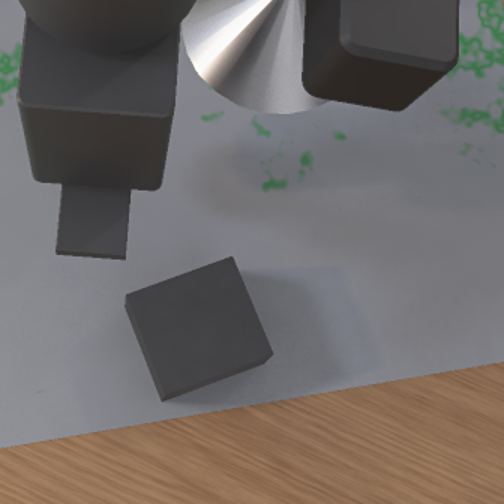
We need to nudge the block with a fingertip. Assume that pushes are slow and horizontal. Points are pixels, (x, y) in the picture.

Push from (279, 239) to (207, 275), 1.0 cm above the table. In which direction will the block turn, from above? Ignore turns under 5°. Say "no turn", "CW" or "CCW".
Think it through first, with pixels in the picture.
In the picture, it goes mostly left.
The center of mass is at (196, 329).
The push's line passes above the center of mass.
Pushing left, above the center of mass, turns it counterclockwise.
Answer: CCW
